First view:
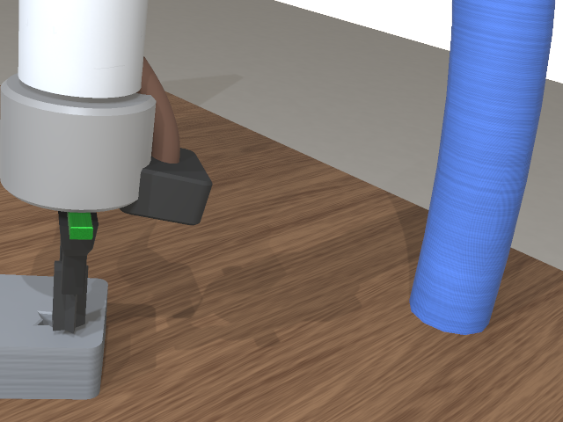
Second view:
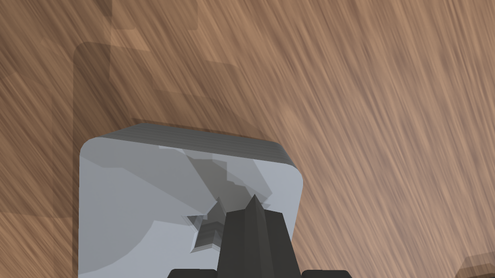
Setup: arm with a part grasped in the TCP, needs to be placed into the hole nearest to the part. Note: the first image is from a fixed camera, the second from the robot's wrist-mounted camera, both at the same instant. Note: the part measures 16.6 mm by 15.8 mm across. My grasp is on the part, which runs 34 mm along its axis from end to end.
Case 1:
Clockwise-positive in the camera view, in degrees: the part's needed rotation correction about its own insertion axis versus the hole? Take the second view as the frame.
8°

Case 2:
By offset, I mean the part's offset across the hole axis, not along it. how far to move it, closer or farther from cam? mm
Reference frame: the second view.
farther, 6.8 mm

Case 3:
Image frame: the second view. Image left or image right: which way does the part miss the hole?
Image right

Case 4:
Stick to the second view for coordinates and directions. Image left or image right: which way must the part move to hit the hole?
Image left
